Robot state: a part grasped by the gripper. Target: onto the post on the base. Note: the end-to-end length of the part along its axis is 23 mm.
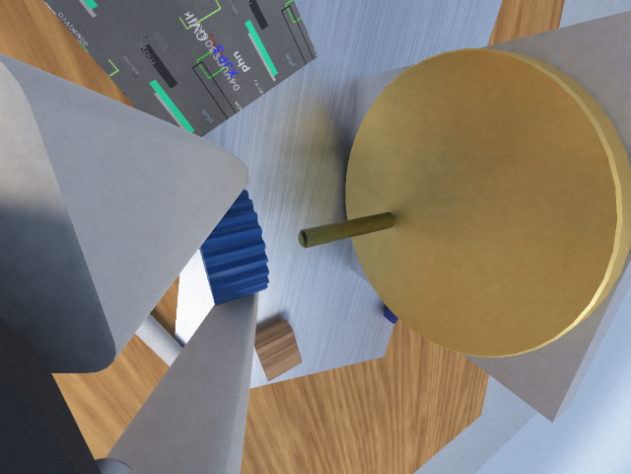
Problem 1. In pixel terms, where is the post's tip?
(300, 239)

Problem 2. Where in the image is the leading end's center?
(250, 237)

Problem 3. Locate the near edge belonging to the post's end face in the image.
(303, 239)

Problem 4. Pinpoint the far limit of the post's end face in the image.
(298, 239)

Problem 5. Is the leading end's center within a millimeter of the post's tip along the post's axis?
no

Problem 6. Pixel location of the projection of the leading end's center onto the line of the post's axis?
(255, 249)

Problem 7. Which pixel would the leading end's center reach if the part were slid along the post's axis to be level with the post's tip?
(294, 228)

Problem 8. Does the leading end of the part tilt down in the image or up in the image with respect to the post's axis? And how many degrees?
up, 2°

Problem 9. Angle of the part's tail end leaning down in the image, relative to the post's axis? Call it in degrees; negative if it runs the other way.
+2

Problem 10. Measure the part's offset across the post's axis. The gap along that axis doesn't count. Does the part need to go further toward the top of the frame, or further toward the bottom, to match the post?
Further toward the bottom

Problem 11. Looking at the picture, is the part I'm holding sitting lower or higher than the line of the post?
higher

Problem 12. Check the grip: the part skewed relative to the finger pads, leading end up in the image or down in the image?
up

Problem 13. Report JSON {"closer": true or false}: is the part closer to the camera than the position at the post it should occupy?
{"closer": false}
